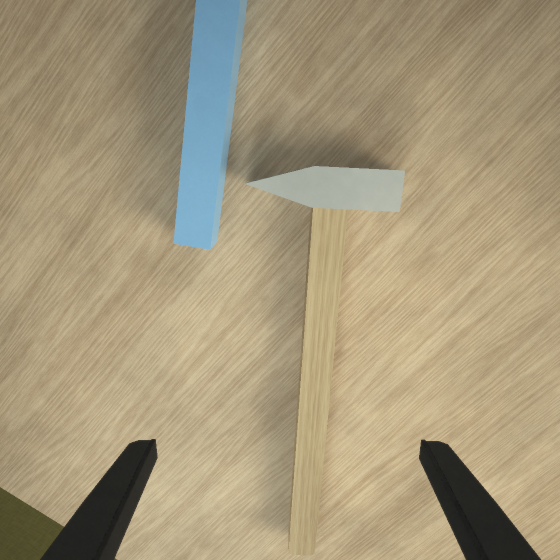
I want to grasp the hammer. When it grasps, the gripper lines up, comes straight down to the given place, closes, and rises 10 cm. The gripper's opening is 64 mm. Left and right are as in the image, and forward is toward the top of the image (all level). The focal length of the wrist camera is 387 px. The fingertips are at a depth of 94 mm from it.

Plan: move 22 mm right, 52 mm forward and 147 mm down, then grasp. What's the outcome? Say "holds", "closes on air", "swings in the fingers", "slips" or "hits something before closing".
hits something before closing

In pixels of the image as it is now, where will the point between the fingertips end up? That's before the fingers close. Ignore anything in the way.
[323, 192]

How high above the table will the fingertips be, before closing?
2 mm

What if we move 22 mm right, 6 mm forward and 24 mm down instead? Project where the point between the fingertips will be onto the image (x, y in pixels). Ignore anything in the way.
[360, 377]

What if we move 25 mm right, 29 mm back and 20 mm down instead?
[366, 480]

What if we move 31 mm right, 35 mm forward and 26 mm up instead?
[495, 379]

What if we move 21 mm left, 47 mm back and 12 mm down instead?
[218, 546]

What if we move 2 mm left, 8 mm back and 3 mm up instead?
[279, 483]

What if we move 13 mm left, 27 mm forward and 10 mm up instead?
[222, 370]
